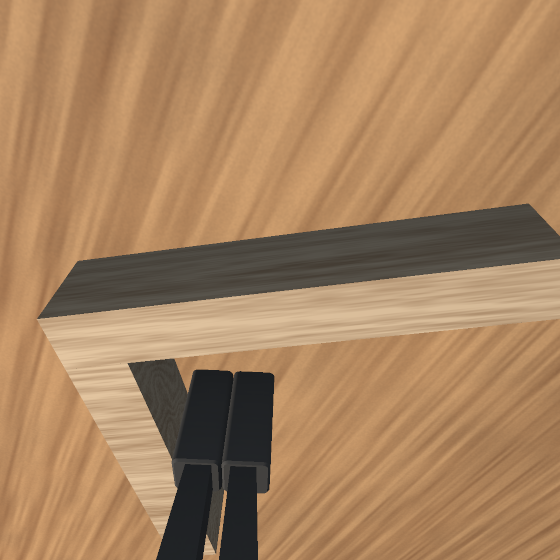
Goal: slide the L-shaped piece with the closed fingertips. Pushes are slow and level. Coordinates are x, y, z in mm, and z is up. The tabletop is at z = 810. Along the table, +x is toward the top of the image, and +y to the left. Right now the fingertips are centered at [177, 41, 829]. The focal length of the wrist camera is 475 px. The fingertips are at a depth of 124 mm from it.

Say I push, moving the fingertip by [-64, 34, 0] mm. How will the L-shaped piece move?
It slides, and turns clockwise by about 15° (seen from above).
